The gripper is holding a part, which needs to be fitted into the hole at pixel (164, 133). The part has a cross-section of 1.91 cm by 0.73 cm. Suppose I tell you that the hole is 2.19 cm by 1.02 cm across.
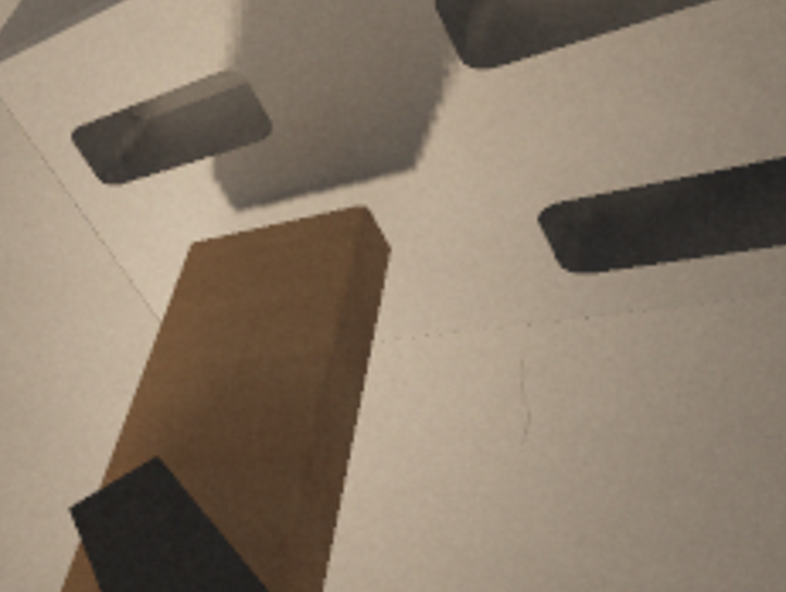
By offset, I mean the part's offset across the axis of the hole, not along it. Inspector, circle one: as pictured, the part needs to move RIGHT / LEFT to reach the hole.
Left
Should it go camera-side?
Yes.
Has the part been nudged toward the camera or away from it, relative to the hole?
Away from it
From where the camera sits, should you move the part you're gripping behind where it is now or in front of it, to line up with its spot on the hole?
In front
